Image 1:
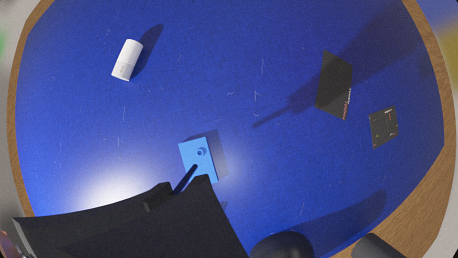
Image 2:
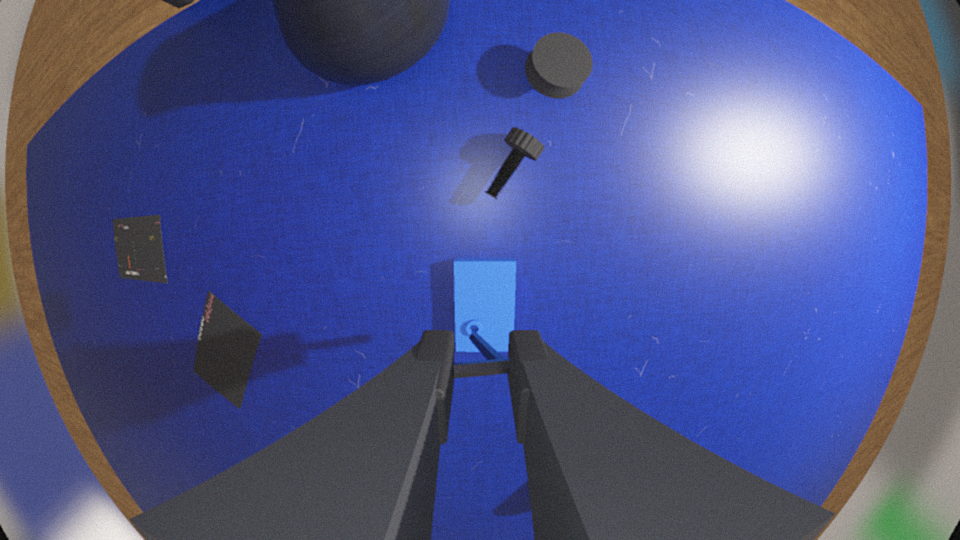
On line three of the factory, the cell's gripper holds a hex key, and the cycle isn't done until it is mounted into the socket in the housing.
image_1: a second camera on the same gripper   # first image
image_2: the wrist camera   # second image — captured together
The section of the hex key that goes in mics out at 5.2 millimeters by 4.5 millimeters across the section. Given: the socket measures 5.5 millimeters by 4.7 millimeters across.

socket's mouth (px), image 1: [199, 152]
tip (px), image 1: [195, 165]
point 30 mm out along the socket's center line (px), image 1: [193, 157]
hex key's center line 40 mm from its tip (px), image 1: [176, 191]
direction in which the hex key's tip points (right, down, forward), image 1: [0.17, -0.25, 0.95]
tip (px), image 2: [474, 337]
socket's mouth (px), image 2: [474, 329]
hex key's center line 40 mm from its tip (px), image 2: [497, 361]
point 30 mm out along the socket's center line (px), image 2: [473, 355]
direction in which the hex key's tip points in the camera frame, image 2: [-0.21, 0.00, 0.98]
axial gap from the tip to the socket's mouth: 28 mm
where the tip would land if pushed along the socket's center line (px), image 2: [474, 315]
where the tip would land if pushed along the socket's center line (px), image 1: [201, 160]

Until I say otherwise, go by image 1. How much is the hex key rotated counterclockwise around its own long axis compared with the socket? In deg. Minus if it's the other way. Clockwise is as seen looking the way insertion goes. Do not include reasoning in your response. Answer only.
0

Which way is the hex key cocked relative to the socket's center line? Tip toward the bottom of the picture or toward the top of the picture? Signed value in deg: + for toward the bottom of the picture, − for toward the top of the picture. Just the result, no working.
-15

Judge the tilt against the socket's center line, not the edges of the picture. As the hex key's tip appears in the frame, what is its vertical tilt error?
Tip tilted up

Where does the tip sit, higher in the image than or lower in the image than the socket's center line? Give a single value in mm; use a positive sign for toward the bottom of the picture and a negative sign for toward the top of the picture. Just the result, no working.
8

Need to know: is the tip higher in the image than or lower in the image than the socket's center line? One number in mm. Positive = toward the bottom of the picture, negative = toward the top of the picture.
8

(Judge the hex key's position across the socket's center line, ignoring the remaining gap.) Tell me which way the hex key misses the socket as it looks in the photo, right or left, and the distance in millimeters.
Right, 2 millimeters

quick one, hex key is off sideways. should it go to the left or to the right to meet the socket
to the left

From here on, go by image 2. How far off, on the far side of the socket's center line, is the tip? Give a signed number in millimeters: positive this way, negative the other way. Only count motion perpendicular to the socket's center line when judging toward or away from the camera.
-8

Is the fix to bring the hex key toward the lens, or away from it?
Away from the lens, 8 mm.
